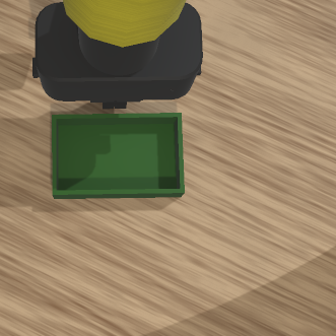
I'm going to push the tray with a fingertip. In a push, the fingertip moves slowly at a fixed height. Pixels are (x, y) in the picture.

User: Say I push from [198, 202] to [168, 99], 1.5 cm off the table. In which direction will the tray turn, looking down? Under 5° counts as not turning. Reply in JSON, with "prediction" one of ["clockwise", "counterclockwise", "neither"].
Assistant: {"prediction": "counterclockwise"}

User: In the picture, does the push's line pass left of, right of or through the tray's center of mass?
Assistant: Right of it

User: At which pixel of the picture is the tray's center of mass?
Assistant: [117, 157]
